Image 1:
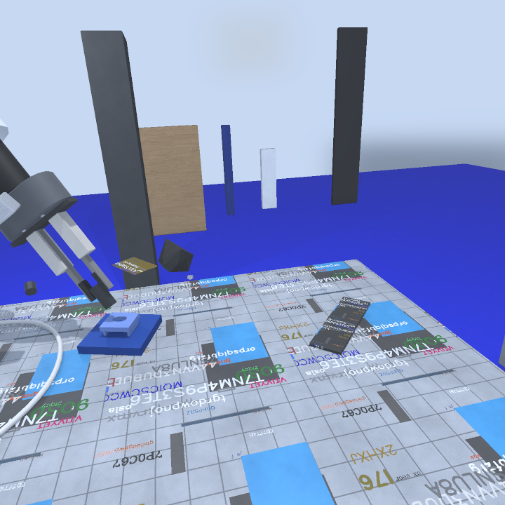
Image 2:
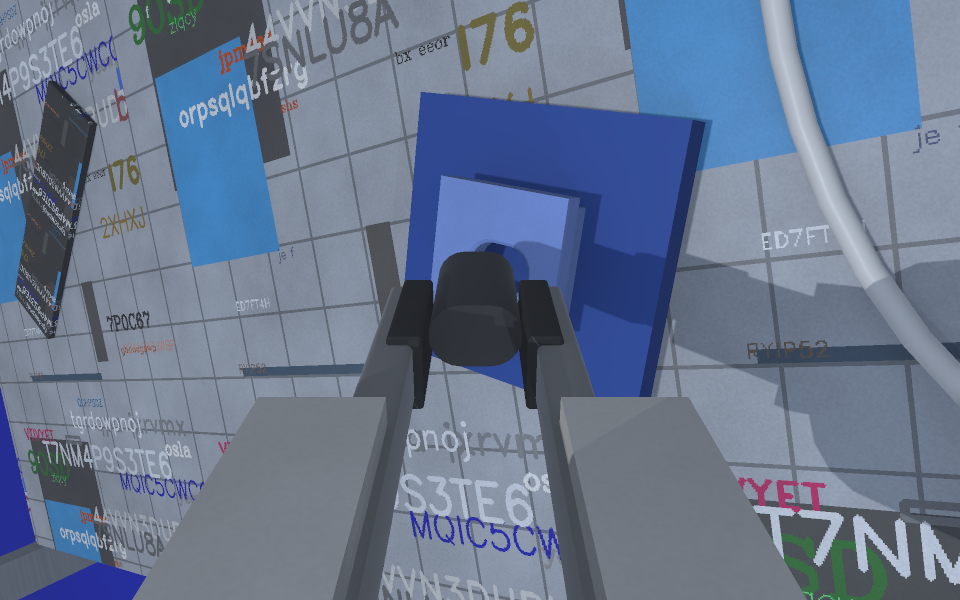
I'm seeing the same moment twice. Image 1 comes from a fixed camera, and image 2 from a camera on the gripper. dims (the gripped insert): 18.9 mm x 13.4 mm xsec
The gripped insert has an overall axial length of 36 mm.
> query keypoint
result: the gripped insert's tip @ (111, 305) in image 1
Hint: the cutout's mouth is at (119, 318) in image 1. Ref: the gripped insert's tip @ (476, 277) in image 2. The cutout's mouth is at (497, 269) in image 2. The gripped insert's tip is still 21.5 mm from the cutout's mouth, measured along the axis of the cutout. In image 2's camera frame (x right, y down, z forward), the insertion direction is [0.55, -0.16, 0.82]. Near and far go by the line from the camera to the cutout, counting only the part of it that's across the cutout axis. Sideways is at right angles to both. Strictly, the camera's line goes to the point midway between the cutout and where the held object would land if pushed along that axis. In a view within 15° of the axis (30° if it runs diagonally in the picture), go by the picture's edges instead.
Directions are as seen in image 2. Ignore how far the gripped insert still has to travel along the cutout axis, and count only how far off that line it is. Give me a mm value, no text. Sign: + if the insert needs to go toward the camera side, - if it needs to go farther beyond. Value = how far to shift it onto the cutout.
-7.4
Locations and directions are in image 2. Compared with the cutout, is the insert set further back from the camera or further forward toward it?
Further forward
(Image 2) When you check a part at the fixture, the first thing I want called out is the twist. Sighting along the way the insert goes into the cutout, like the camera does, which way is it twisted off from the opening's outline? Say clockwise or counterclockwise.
counterclockwise
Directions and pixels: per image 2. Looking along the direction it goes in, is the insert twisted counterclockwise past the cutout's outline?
Yes.
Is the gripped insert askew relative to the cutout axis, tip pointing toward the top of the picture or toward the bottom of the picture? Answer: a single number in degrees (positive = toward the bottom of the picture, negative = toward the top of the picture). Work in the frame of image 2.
-19
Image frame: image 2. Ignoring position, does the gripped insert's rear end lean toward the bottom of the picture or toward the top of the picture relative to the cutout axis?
Down
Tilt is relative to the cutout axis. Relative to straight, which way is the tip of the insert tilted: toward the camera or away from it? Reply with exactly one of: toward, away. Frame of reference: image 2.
away
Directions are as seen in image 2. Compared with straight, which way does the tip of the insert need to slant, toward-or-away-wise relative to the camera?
Toward the camera
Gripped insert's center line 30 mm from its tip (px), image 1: (97, 288)
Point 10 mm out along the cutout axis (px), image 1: (118, 312)
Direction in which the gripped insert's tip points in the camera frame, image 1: [0.58, 0.80, 0.14]
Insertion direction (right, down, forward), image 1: [0.04, 0.93, 0.36]
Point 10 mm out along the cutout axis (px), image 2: (477, 273)
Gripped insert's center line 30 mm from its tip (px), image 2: (475, 325)
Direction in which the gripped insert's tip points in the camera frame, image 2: [0.00, -0.36, 0.93]
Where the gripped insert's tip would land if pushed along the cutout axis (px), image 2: (519, 266)
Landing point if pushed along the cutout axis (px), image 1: (114, 319)
